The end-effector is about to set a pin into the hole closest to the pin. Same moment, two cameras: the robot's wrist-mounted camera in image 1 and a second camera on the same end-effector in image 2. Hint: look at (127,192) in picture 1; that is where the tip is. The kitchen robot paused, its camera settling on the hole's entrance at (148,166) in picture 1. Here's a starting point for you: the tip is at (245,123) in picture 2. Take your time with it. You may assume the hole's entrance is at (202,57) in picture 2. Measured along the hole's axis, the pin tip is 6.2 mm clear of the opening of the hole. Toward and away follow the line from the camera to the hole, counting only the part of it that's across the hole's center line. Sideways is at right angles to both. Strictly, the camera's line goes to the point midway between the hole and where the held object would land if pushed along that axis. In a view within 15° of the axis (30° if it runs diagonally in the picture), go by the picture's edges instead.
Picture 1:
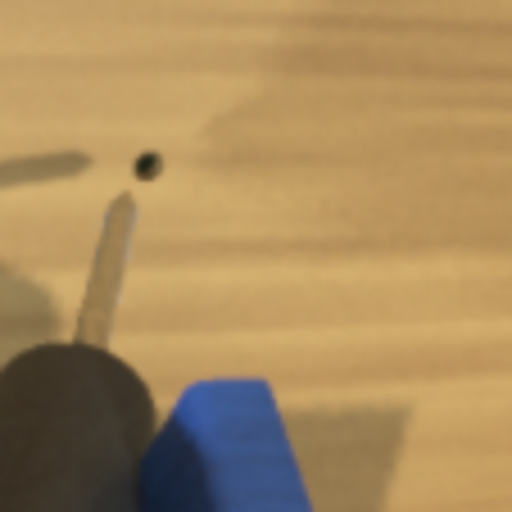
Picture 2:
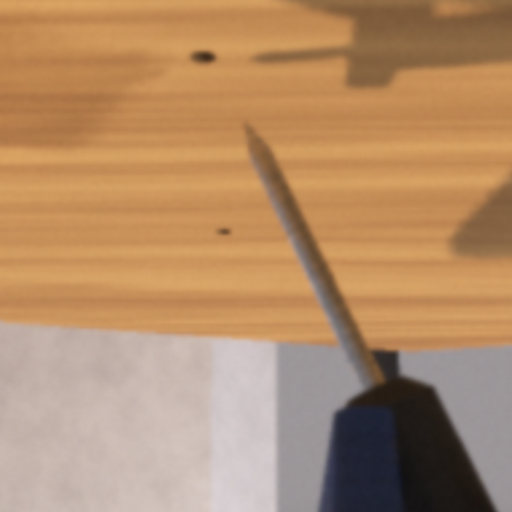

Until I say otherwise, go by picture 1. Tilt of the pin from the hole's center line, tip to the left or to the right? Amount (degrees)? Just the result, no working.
18° right

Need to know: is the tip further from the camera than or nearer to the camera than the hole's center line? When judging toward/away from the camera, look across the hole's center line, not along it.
Nearer

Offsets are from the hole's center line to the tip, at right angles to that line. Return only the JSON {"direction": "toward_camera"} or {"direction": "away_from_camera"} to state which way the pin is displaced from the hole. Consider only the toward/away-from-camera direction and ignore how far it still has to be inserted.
{"direction": "toward_camera"}
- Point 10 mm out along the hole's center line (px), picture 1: (196,229)
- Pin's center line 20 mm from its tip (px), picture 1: (92,333)
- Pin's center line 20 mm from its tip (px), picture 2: (338,314)
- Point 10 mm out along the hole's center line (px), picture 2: (201,158)
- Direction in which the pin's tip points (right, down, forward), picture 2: [-0.41, -0.89, 0.19]
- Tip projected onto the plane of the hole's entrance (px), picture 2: (245,61)
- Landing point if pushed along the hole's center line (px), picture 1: (100,154)
